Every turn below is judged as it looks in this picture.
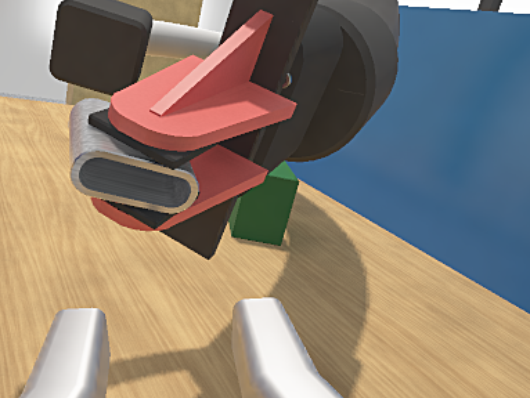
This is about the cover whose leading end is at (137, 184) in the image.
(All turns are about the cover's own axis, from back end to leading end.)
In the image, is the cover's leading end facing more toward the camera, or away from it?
toward

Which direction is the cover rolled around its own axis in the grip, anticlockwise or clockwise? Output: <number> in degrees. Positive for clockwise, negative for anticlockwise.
6

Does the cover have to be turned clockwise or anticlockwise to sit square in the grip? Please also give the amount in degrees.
anticlockwise, 6 degrees
